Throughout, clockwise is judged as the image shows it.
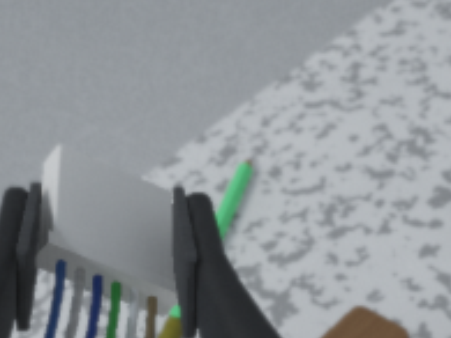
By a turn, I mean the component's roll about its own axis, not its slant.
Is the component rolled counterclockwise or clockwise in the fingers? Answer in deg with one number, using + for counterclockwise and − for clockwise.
-30
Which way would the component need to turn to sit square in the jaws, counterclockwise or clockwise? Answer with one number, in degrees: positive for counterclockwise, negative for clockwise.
+30
